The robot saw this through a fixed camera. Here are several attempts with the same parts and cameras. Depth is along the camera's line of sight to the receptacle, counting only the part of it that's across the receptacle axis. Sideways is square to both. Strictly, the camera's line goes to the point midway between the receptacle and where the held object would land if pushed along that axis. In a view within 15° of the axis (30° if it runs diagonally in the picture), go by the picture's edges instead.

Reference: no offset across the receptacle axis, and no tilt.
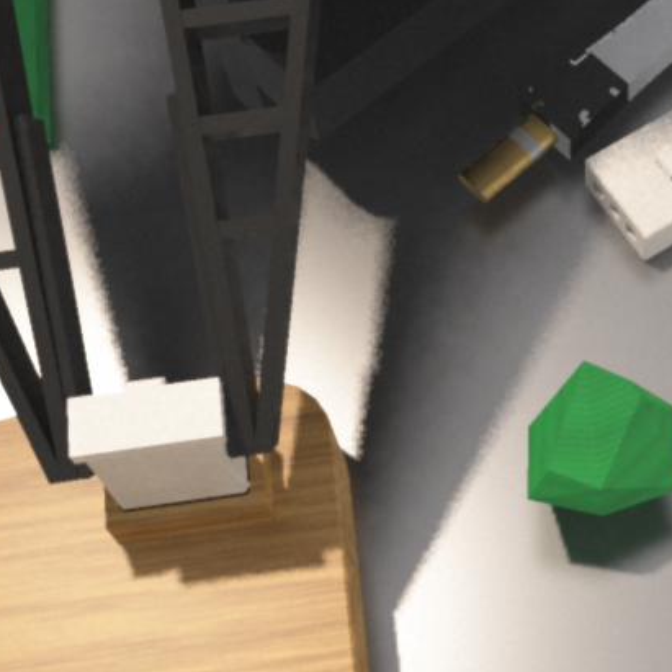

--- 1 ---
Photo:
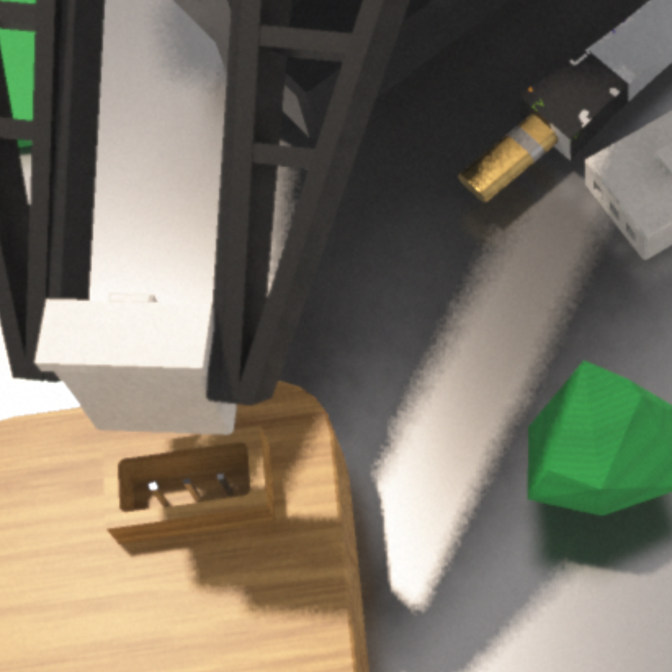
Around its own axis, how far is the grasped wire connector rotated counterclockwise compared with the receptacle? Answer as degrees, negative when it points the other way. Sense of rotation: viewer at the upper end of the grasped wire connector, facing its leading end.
-10.9
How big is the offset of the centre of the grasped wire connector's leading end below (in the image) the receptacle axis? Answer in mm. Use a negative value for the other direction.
-1.1
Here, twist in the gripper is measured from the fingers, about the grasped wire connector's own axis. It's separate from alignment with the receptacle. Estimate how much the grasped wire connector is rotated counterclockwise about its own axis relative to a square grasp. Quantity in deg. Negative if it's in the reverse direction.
4.9
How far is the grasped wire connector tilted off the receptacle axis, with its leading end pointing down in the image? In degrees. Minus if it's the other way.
0.0
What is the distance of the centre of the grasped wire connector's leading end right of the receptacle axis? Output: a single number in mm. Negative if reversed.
2.7
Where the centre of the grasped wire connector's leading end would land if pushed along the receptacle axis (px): [206, 468]
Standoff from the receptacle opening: 18.5 mm

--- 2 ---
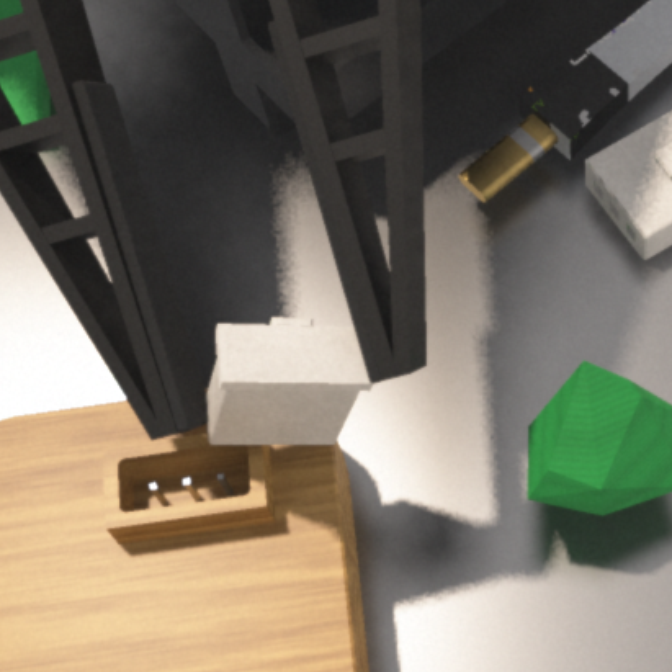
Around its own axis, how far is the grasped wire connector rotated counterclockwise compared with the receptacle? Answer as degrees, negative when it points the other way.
0.0
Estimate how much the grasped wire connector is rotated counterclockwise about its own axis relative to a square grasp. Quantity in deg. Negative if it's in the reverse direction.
-0.3
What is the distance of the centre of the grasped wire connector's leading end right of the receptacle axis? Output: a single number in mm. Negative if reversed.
12.6
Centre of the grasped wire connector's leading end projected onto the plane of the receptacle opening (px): [275, 429]
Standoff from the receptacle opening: 2.7 mm

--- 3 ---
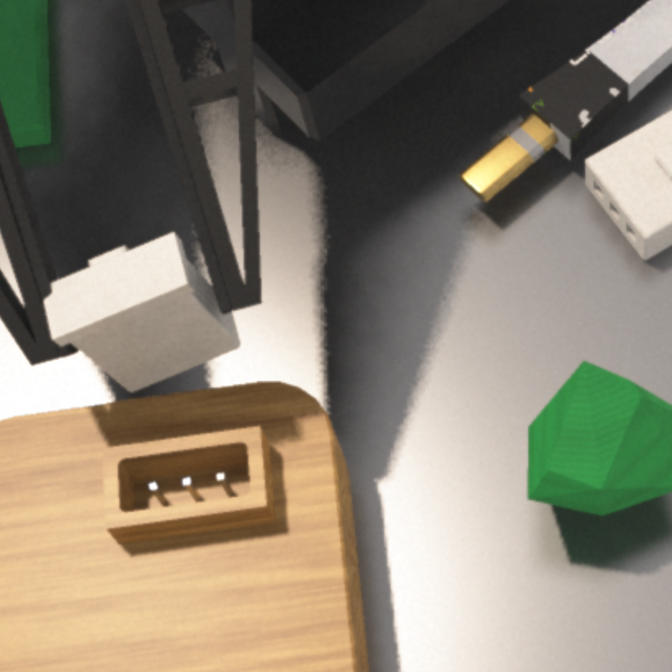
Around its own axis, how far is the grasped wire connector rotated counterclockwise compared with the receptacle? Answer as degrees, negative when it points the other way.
9.9
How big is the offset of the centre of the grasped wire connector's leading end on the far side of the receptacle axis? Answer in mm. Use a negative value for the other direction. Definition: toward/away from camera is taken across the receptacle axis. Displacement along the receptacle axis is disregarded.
14.8
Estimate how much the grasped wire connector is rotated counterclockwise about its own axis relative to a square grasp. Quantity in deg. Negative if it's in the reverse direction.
-0.2
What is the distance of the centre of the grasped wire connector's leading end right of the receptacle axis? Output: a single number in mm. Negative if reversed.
7.7
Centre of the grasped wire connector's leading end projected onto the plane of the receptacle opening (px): [183, 355]
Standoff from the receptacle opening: 1.8 mm

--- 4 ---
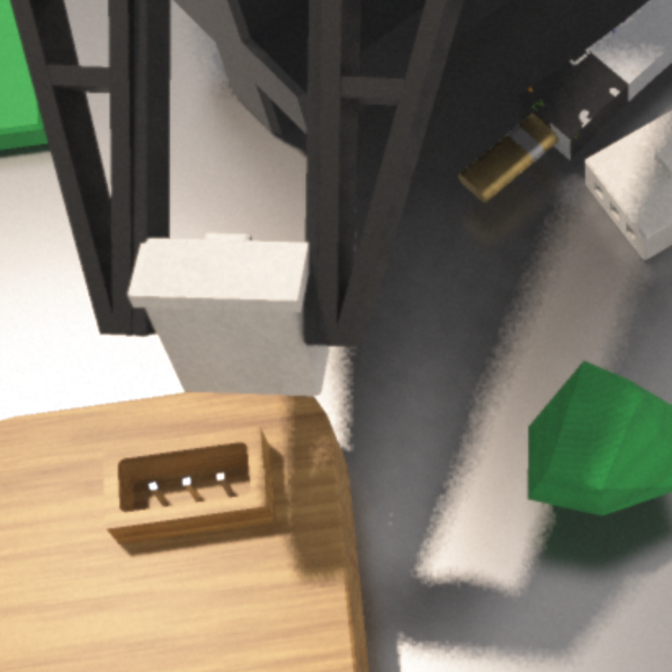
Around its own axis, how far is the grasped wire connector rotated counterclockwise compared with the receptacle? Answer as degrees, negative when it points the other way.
-12.0
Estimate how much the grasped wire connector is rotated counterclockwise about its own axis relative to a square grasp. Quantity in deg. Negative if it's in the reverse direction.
-0.1
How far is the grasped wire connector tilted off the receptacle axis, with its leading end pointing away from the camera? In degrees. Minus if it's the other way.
-8.1
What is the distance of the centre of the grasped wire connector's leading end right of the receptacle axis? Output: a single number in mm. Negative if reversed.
13.2
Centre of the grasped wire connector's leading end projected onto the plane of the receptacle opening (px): [294, 452]
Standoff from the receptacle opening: 23.3 mm

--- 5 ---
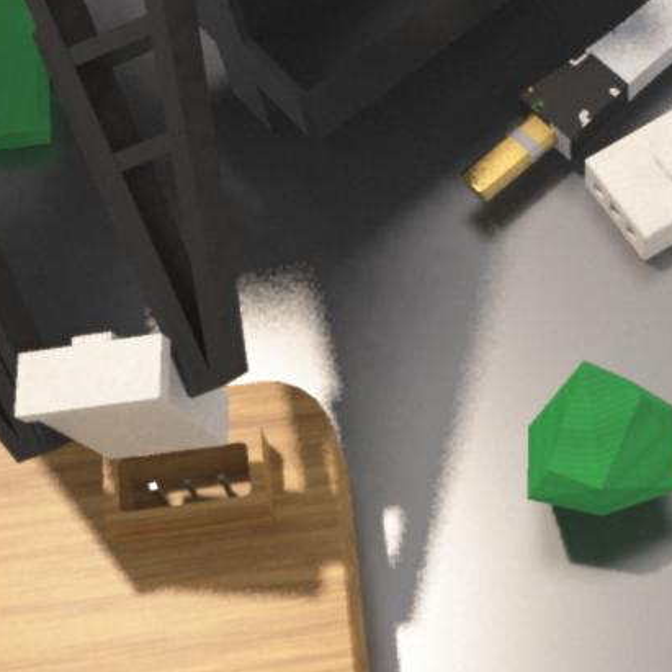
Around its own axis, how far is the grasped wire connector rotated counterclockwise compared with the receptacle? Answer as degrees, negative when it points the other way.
-6.9
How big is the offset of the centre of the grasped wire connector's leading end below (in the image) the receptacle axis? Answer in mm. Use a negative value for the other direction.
-2.3
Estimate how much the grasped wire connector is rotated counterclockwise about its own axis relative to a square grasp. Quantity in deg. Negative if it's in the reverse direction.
-13.5
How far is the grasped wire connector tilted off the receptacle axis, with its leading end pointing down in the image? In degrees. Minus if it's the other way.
-5.3
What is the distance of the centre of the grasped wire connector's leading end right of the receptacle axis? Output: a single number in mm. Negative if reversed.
0.6
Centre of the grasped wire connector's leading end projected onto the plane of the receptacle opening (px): [190, 459]
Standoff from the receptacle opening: 10.3 mm

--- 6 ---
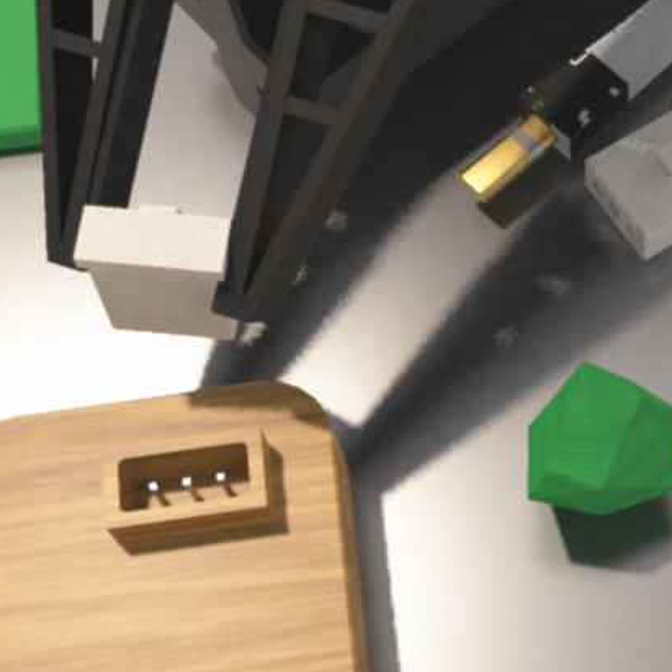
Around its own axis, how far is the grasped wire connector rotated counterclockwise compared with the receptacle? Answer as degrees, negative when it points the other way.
-12.3
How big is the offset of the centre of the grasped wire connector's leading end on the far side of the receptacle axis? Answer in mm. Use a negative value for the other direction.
19.8
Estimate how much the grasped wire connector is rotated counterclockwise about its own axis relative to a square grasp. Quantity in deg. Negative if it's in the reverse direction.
15.1
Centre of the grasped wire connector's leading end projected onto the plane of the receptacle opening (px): [180, 318]
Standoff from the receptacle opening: 1.6 mm

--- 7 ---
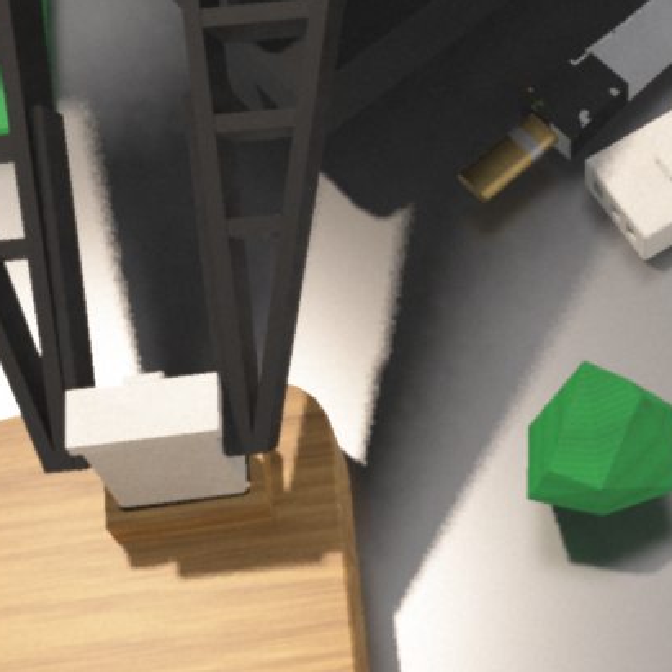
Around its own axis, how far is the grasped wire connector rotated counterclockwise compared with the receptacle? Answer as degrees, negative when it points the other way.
-1.6
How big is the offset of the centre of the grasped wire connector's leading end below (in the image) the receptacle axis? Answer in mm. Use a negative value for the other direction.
0.0
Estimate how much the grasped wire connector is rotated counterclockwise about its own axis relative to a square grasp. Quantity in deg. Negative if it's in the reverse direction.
2.0
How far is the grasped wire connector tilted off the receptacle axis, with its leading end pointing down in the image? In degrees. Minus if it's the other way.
2.5
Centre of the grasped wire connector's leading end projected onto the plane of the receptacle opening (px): [183, 477]
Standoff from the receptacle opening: 0.4 mm
